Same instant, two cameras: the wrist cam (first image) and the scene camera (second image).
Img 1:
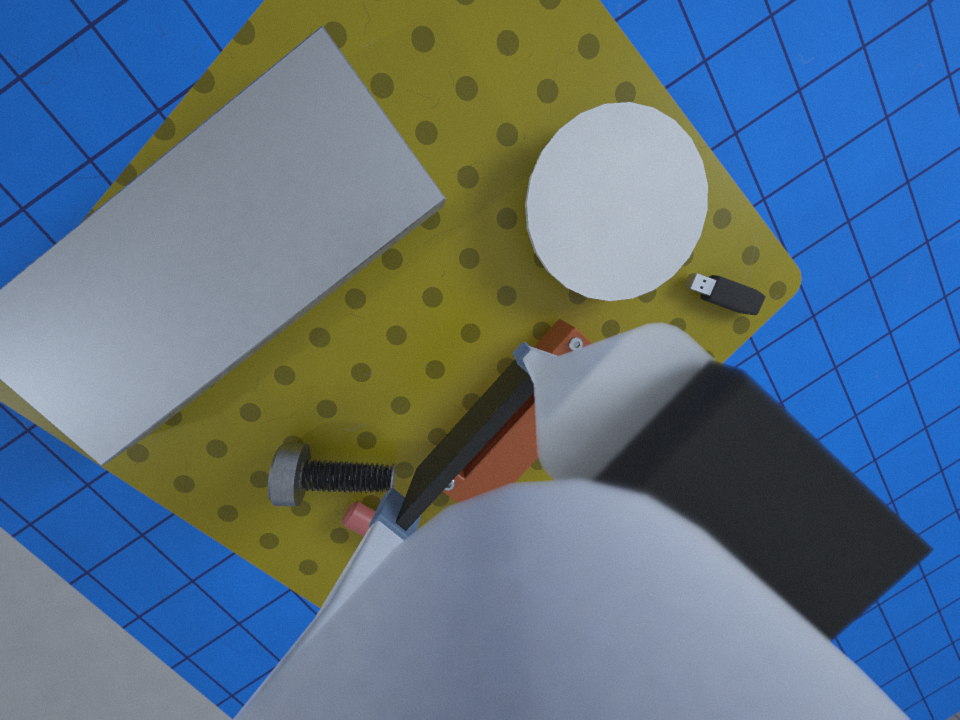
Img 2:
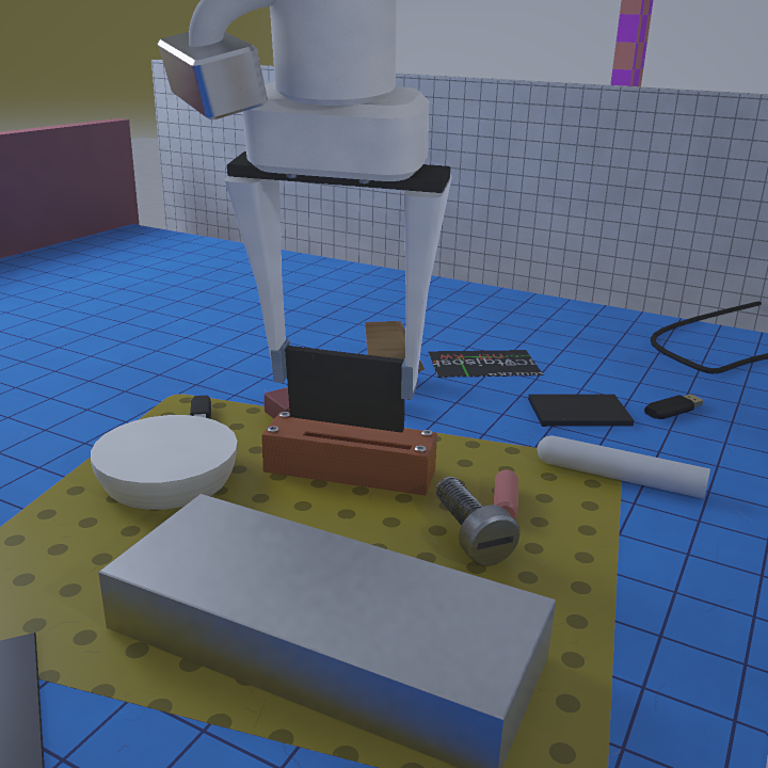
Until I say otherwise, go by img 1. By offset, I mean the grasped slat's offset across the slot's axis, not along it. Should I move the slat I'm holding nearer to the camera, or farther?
I should move it farther.
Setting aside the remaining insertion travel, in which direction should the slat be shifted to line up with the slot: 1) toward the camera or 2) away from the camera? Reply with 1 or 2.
2
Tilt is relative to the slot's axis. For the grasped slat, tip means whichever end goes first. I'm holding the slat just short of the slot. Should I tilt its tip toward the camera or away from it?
Toward the camera.
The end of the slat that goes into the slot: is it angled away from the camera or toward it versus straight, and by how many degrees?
Away from the camera, 7°
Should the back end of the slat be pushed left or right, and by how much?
Right, 5°
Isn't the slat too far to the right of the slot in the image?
No
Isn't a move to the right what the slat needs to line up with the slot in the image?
Yes
